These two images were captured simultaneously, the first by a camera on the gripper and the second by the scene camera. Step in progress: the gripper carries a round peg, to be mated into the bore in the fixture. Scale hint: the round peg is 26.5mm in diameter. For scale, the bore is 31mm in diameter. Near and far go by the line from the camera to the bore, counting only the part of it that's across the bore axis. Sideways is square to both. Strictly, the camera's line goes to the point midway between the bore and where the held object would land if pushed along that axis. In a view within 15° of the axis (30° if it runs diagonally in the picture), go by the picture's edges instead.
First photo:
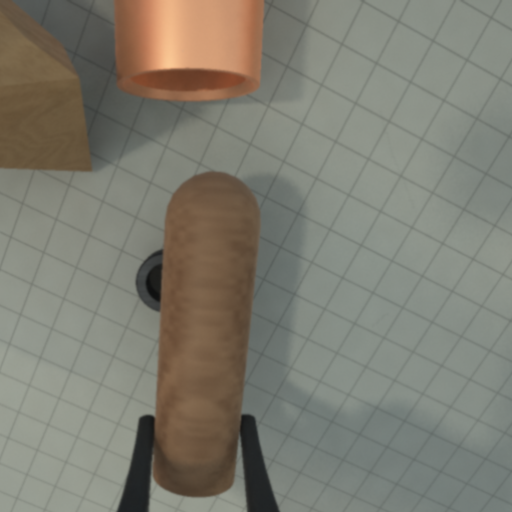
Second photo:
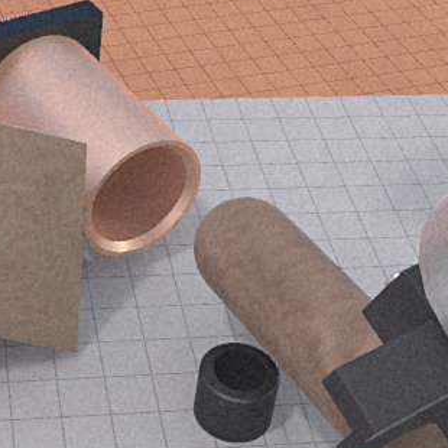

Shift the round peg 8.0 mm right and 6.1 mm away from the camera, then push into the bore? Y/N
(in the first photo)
No. That move goes the wrong way. Tilt the round peg's rear end 3° right, pivoting on its tip. Move the round peg 8.0 mm left and 6.1 mm away from the camera. Then push it straight in.
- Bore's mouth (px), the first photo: x=188, y=86
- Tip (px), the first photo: x=216, y=172
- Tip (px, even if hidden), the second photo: x=217, y=219
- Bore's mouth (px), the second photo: x=143, y=199
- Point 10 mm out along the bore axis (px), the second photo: x=164, y=220
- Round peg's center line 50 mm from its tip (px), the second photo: x=337, y=345
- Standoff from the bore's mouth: 21.7 mm
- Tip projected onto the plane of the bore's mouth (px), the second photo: x=170, y=173
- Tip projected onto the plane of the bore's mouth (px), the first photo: x=218, y=81
